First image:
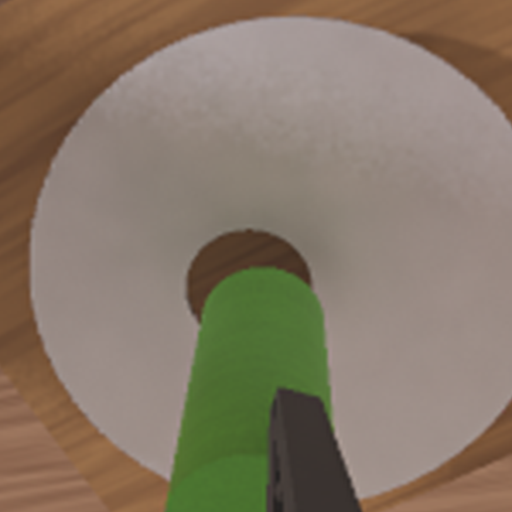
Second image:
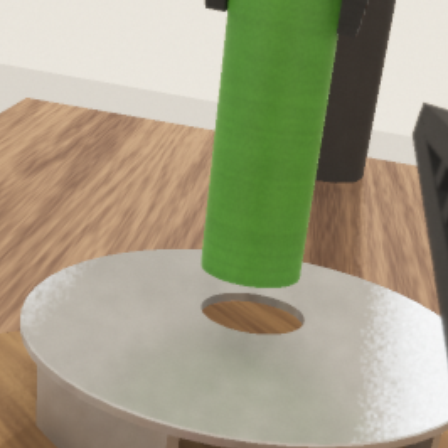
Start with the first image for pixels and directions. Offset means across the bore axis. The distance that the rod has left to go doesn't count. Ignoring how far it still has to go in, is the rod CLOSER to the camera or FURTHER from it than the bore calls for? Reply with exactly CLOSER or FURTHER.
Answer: FURTHER
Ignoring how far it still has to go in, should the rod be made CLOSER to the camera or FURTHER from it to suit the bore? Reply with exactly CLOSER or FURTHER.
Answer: CLOSER
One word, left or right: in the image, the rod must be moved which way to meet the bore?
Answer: left
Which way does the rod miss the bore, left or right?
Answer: right
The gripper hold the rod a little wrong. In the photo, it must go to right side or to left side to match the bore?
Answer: Left side
